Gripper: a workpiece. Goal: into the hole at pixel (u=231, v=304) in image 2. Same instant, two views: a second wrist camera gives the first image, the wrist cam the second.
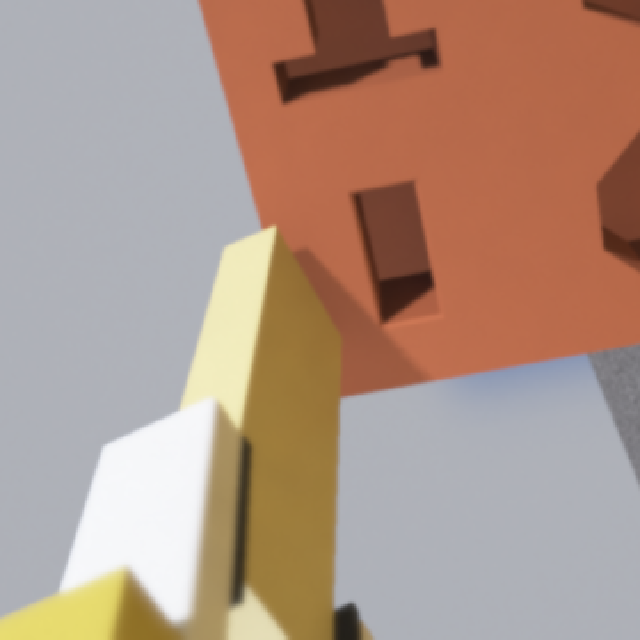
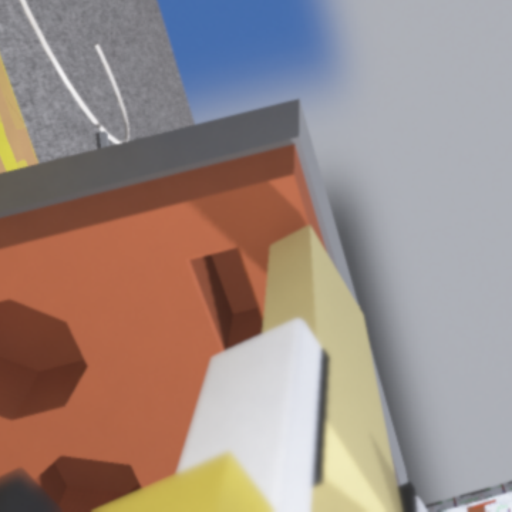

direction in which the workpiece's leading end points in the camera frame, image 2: [-0.15, -0.28, 0.95]
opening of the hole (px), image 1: (398, 257)
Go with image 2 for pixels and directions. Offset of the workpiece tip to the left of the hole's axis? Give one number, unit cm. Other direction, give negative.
-2.0
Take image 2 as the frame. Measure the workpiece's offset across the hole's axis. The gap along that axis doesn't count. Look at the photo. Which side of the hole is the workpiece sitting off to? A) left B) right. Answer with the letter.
B
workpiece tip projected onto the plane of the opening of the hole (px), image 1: (286, 287)
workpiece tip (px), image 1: (285, 293)
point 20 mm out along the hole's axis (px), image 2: (222, 352)
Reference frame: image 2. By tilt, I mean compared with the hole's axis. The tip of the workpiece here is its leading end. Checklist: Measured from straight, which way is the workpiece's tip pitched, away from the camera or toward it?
The tip is pitched 5° away from the camera.
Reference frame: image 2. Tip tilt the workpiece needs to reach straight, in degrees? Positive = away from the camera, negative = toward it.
-5°
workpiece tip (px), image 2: (317, 280)
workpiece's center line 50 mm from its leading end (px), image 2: (327, 403)
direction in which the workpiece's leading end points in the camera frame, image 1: [0.01, -0.46, 0.89]
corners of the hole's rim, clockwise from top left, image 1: (352, 194), (414, 182), (440, 315), (383, 326)
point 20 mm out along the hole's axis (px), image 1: (404, 308)
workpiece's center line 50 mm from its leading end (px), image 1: (257, 489)
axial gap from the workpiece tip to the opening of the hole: 0.3 cm
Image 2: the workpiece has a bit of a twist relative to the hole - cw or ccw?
ccw
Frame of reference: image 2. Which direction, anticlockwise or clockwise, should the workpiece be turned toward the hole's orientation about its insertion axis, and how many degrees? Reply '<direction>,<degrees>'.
clockwise,13
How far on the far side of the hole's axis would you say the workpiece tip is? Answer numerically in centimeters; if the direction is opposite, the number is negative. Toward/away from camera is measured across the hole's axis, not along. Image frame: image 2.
-0.9
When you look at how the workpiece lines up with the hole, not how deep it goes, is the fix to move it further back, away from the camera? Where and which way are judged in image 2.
Yes
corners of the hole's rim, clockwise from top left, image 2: (188, 260), (236, 248), (270, 344), (225, 356)
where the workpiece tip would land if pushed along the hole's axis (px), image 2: (317, 275)
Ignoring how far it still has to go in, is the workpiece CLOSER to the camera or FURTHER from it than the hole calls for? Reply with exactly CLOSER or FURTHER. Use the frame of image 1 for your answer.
FURTHER
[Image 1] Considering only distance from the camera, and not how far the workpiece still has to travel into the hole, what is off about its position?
It is too far from the camera
